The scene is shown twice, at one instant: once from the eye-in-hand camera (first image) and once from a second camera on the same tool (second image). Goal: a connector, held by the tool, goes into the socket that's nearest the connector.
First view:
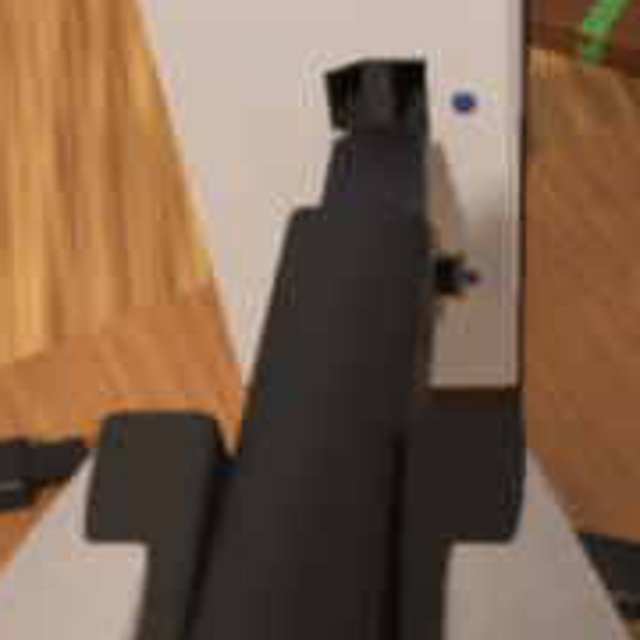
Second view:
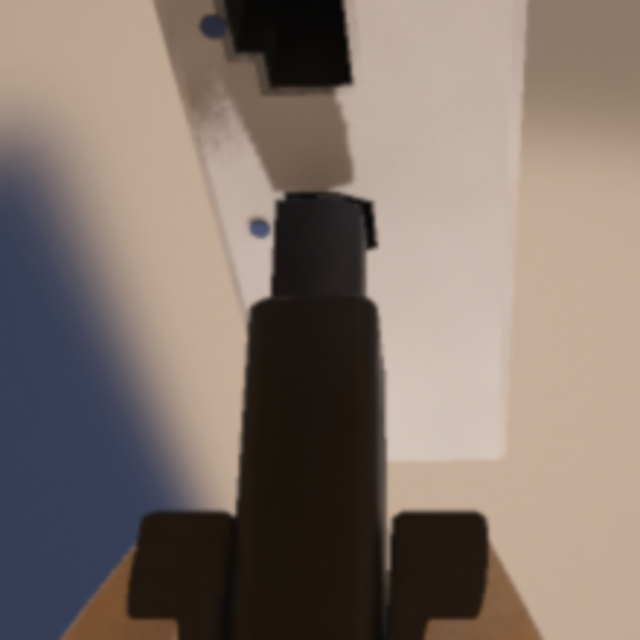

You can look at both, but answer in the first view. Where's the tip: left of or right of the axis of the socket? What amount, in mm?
right, 0.8 mm
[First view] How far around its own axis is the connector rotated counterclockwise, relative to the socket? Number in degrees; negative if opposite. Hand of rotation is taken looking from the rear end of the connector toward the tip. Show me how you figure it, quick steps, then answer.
Across its tip, its midline runs from (336, 164) to (427, 167)
Matched to the socket, that would run from (336, 165) to (427, 166)
So it's rolled about 1° clockwise
=> -1
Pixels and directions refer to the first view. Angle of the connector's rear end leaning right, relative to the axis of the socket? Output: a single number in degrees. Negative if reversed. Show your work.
Tip at (382, 165)
30 mm back along its center line: (332, 472)
If it were straight, that would be at (352, 500)
The difference has a component of 22.1 px left
At about 15.89 px/mm, that's 22.1 / 15.89 = 1.4 mm
Its rear end leans asin(1.4 / 30) = 3° that way, so its tip points right
=> -3
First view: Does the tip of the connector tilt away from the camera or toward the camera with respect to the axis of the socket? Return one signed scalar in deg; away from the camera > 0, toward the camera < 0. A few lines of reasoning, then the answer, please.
If it were straight, the connector would be seen about 46° from end-on
It's seen about 40° from end-on
Its rear end leans 46 - 40 = 6° toward the camera, so its tip points away from the camera
=> +6
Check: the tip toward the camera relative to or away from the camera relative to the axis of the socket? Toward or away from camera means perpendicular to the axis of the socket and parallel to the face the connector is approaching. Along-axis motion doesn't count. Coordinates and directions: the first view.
away
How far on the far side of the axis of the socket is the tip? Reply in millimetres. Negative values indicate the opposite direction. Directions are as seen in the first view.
+3.6
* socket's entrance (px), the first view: (377, 101)
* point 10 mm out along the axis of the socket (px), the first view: (369, 193)
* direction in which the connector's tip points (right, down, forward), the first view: [0.05, -0.68, 0.73]
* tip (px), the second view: (323, 225)
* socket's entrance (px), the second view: (332, 226)
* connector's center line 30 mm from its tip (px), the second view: (316, 543)
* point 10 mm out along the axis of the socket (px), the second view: (326, 307)
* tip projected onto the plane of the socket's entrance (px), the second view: (325, 197)
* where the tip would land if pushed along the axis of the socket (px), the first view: (384, 134)
